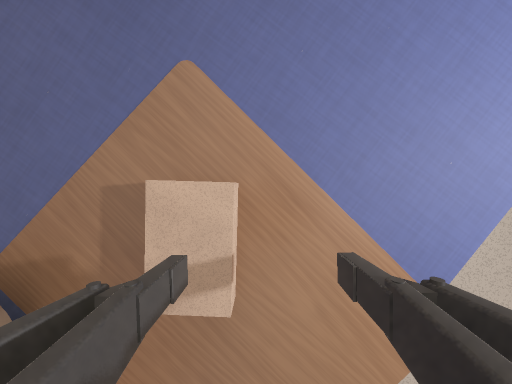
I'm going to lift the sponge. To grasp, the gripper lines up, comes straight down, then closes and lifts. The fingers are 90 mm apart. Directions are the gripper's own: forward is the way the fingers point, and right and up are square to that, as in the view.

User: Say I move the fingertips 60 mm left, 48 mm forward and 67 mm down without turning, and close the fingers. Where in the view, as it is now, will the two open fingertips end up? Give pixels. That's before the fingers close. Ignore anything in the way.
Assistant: [142, 322] and [245, 321]

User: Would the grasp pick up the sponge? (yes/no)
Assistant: no

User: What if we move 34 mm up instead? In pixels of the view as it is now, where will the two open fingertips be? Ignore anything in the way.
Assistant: [186, 213] and [336, 210]

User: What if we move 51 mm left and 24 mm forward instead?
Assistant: [131, 256] and [253, 254]

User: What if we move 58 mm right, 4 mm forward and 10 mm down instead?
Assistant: [282, 280] and [428, 279]

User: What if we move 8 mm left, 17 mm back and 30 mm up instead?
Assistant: [158, 226] and [334, 223]
